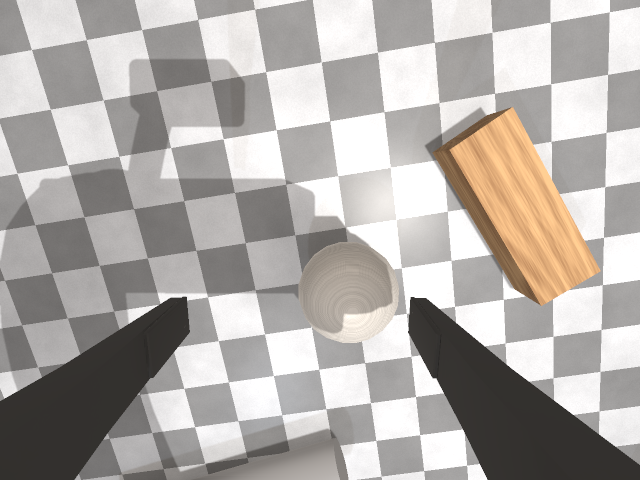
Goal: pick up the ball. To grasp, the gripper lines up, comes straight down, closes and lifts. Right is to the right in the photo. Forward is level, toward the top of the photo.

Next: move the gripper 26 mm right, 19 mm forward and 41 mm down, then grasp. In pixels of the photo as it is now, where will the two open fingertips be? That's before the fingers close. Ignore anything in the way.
(259, 252) and (437, 252)

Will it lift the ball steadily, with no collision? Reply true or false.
false

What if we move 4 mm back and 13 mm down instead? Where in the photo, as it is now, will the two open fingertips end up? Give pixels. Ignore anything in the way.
(199, 310) and (401, 311)

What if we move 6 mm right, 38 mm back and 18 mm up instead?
(193, 414) and (429, 414)

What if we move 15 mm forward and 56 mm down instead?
(222, 252) and (386, 252)

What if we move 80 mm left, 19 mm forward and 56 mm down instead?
(93, 246) and (258, 247)

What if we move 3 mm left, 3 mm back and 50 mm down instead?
(215, 282) and (381, 283)

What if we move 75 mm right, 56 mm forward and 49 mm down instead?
(345, 187) and (523, 187)

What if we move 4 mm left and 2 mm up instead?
(178, 315) and (401, 316)

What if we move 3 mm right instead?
(195, 314) and (415, 314)
